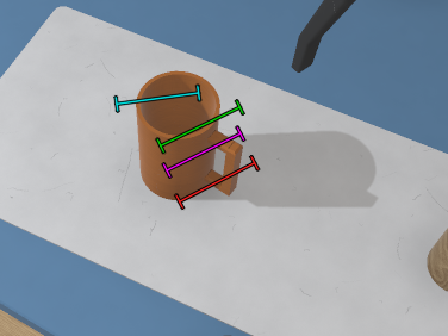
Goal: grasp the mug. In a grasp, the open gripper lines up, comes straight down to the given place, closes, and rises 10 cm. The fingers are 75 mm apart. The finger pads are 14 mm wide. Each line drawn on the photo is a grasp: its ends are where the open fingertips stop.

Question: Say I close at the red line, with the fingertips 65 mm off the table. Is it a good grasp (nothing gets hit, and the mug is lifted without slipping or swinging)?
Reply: No.
